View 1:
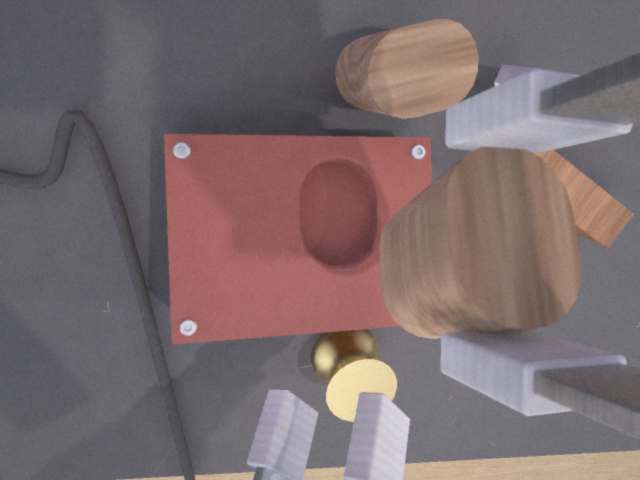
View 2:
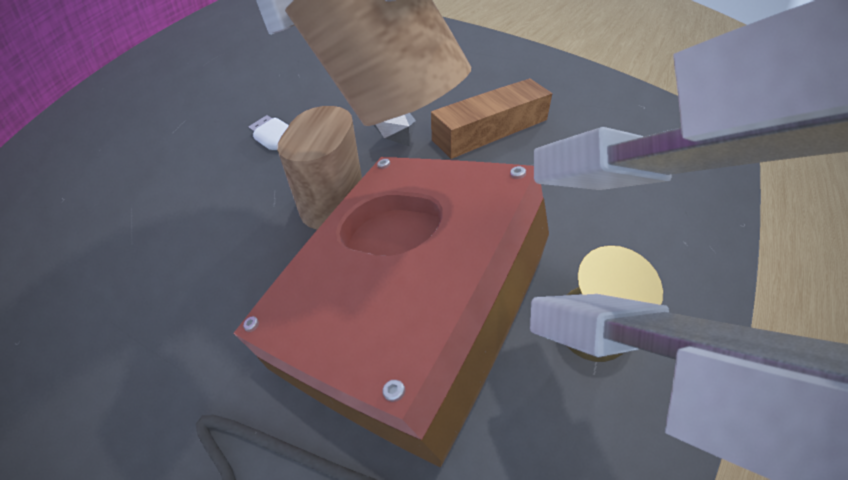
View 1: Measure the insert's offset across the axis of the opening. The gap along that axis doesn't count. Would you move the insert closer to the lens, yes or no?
Yes
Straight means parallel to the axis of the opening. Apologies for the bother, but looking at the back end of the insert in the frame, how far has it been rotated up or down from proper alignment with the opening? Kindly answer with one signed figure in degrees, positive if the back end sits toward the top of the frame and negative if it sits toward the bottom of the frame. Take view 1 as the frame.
+15°
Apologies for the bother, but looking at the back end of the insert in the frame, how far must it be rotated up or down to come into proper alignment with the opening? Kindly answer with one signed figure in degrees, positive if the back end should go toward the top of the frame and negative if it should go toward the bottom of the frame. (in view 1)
-15°
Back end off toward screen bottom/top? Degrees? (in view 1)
Toward screen top, 15°
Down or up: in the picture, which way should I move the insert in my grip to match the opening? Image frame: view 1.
up
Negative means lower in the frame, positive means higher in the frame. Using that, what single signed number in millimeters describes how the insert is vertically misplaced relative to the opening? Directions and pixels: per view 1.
-17.3 mm
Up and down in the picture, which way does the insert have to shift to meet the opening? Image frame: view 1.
Up
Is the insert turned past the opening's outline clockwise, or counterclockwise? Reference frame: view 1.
clockwise
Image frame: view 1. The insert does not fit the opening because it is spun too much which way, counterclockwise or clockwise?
clockwise
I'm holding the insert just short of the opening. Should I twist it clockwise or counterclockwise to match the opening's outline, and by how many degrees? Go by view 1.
Counterclockwise, 3 degrees.
